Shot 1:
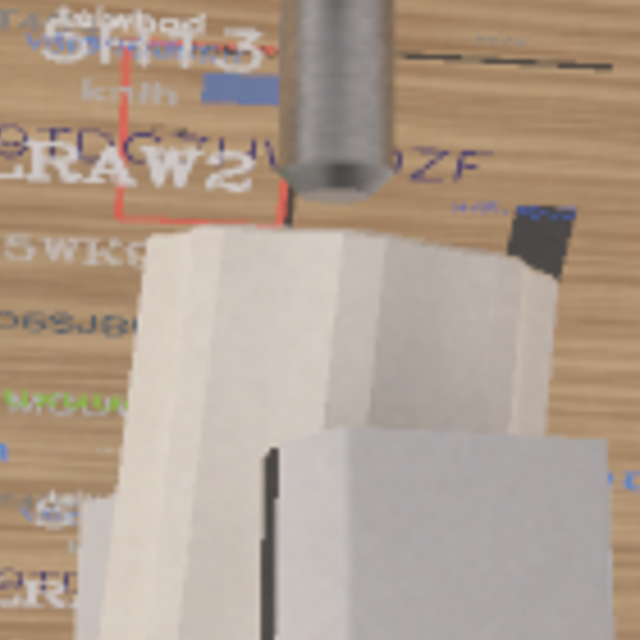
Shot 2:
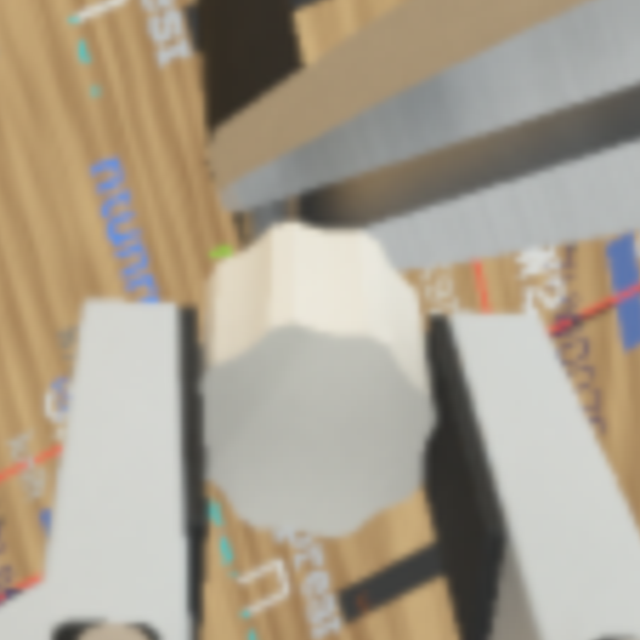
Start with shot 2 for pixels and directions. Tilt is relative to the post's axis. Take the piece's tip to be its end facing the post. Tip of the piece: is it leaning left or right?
Right.
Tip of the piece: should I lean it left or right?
Left.
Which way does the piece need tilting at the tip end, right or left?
Left
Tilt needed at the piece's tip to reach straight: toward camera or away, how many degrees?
Toward, 5°
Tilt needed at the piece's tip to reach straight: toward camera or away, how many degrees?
Toward, 5°
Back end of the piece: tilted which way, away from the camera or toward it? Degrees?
Toward the camera, 5°
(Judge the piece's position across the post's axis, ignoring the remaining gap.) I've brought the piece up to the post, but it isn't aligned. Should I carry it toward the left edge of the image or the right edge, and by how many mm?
The left edge, 2.0 mm
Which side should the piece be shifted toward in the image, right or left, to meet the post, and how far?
Left, 2.0 mm
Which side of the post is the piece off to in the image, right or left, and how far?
Right, 2.0 mm
